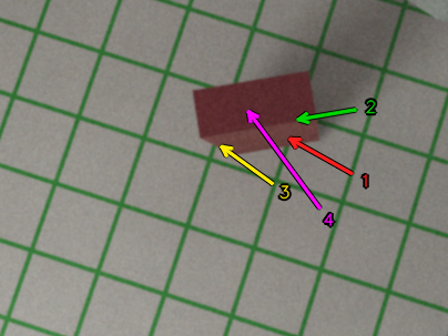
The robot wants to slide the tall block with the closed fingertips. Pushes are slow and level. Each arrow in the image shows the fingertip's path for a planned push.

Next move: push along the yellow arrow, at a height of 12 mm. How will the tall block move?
It slides, and turns clockwise by about 25° (seen from above).
